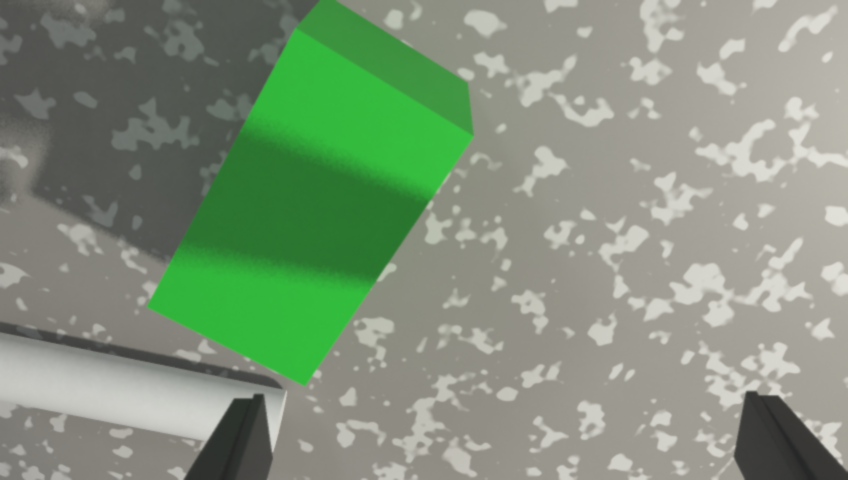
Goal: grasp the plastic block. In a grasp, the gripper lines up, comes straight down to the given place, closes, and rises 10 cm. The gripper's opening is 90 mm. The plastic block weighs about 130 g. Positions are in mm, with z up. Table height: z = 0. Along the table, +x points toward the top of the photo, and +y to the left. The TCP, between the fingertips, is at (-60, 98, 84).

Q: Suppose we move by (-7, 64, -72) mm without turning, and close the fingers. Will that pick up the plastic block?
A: No
